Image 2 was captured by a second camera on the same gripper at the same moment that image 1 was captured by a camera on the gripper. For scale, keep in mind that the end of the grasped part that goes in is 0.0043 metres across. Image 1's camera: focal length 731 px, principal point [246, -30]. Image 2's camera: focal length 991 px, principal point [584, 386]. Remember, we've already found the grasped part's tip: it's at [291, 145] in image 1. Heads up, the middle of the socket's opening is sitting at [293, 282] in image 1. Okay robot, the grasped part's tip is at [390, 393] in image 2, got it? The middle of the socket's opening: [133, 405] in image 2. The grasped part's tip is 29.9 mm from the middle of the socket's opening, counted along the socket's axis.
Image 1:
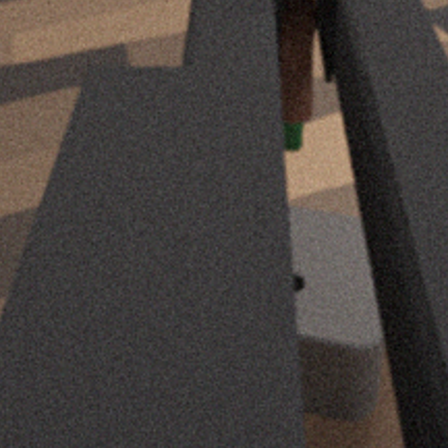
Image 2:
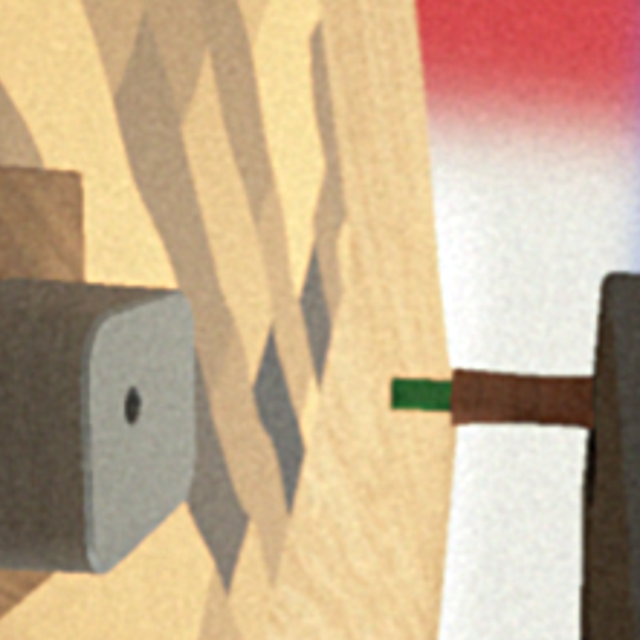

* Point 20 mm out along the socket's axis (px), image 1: [296, 206]
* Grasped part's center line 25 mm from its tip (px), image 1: [295, 29]
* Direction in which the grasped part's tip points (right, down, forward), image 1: [-0.01, 0.93, 0.36]
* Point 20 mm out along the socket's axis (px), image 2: [301, 415]
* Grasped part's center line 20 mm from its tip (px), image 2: [548, 400]
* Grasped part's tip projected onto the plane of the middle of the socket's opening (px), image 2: [149, 378]
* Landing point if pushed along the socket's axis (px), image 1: [287, 261]
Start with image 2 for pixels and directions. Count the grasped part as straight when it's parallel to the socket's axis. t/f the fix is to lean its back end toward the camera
true
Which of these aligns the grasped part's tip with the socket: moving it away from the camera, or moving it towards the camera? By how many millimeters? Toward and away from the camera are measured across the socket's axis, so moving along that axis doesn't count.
Towards, 4.5 mm
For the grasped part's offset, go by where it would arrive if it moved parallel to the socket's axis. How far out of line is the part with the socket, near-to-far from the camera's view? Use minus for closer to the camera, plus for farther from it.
+4.5 mm
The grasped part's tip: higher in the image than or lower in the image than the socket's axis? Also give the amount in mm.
Higher, 3.4 mm
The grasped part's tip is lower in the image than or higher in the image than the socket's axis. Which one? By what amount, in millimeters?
Higher, 3.4 mm
